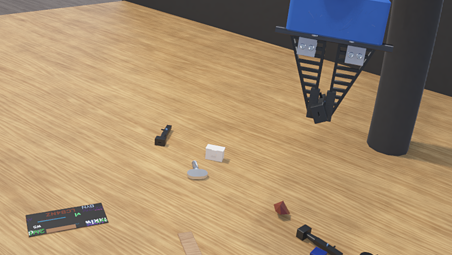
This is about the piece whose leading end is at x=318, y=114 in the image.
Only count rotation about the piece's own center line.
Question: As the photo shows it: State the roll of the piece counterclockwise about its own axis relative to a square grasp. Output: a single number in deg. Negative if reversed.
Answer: +25.6
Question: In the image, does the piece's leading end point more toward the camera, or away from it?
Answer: Toward
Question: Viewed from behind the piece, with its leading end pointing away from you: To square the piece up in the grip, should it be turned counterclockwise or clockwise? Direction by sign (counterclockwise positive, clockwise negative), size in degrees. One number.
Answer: +25.6
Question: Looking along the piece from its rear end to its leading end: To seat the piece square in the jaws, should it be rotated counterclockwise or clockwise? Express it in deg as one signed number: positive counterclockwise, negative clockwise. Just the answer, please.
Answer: +25.6
